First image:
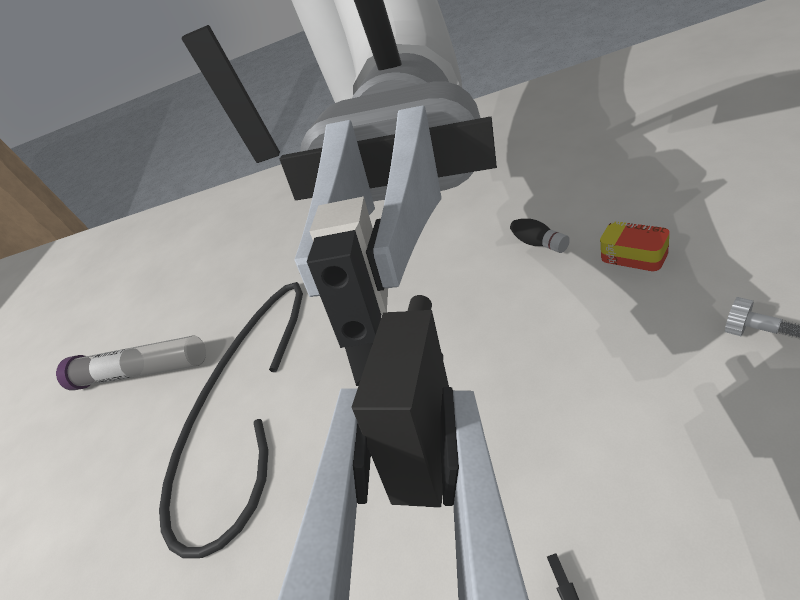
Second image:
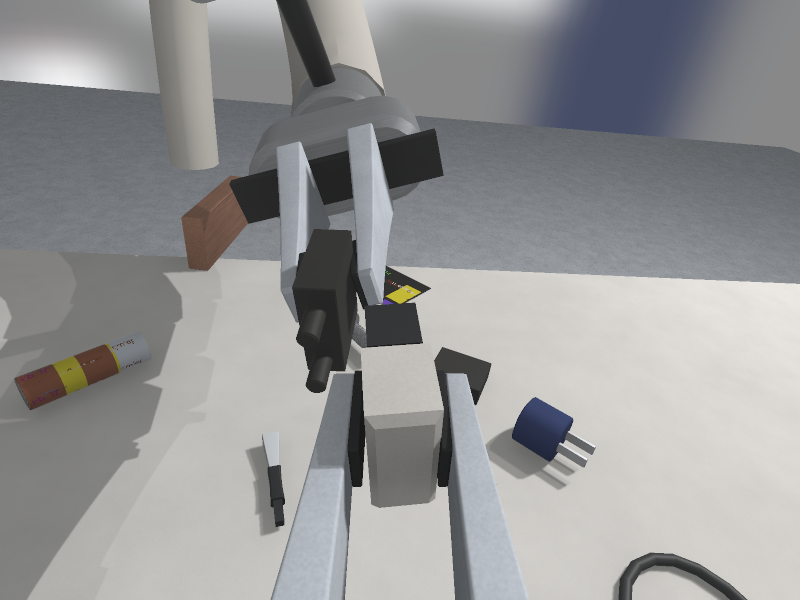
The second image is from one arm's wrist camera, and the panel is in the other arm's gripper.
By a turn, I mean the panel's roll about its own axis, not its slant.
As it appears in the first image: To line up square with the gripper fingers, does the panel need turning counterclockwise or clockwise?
clockwise
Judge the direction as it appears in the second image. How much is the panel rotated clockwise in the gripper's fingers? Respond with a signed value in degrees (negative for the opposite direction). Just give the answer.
12.6
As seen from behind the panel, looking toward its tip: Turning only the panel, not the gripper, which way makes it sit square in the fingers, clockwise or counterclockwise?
clockwise
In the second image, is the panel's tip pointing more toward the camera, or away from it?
toward
